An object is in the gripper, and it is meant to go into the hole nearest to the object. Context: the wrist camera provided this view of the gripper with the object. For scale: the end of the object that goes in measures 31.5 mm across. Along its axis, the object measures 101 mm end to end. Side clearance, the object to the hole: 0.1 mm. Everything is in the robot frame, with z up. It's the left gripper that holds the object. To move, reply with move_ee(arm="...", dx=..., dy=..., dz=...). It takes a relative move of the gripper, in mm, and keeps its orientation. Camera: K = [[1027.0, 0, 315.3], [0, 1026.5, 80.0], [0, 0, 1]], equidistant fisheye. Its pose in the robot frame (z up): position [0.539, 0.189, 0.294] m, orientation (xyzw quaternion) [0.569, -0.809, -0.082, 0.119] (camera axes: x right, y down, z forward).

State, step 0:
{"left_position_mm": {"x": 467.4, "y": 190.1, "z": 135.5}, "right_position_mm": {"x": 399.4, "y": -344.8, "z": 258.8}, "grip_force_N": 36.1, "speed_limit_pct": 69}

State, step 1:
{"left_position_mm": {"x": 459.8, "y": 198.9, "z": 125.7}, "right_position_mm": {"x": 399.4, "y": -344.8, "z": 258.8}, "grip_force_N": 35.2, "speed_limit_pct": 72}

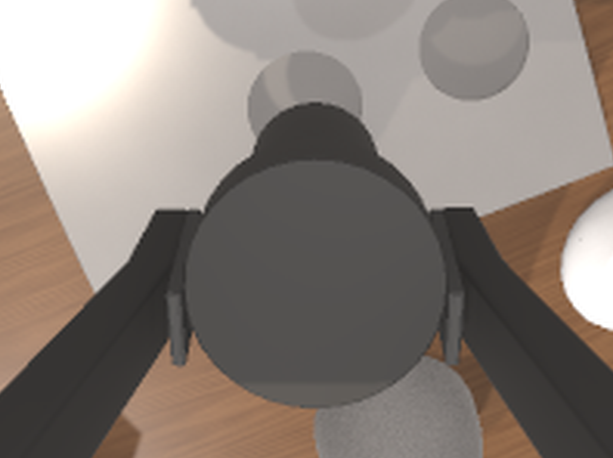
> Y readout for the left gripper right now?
198.9

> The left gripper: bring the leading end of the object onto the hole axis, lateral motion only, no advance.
move_ee(arm="left", dx=5.8, dy=-2.1, dz=0.0)

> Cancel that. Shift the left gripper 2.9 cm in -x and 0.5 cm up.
move_ee(arm="left", dx=-29.0, dy=0.0, dz=5.0)

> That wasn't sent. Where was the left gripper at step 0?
{"x": 467.4, "y": 190.1, "z": 135.5}

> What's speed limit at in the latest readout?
72%
